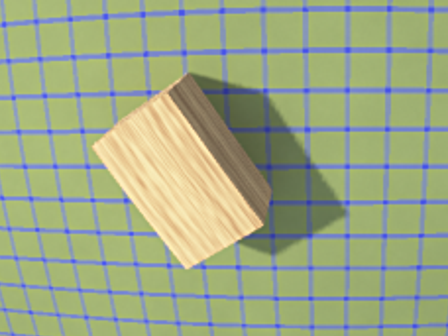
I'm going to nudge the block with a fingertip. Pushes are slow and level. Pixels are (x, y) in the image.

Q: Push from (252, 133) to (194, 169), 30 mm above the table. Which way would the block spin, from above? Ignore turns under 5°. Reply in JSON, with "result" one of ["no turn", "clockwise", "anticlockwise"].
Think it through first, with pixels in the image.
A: In the image, it goes mostly left.
The center of mass is at (186, 169). Projected to the push's height, it's at (181, 178).
The push's line passes through the center of mass.
Pushing left, through the center of mass, slides it with almost no turn.
Answer: {"result": "no turn"}
